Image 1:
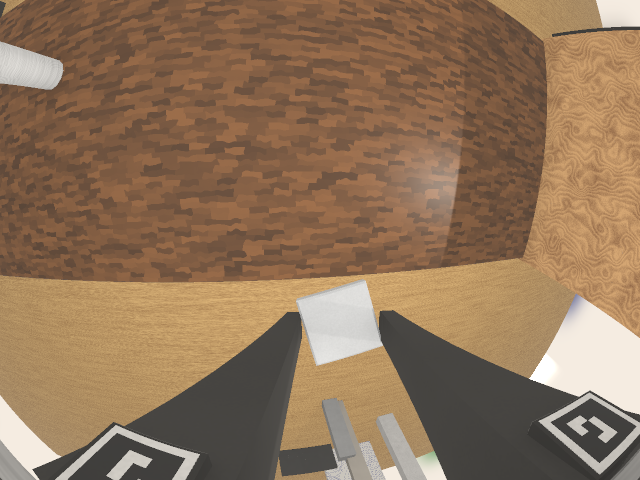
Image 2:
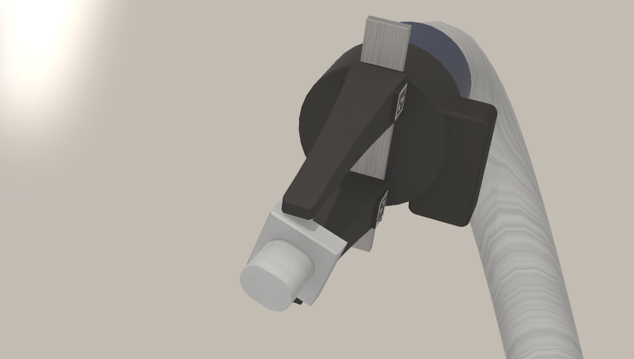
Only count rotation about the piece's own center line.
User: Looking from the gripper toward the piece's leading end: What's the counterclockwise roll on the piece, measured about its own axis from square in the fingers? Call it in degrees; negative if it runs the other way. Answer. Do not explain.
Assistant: 16
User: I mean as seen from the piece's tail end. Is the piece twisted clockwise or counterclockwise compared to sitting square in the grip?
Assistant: counterclockwise
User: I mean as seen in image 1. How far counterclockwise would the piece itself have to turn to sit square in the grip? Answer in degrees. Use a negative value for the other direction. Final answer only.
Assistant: -16
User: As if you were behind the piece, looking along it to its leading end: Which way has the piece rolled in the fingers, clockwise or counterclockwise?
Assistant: counterclockwise
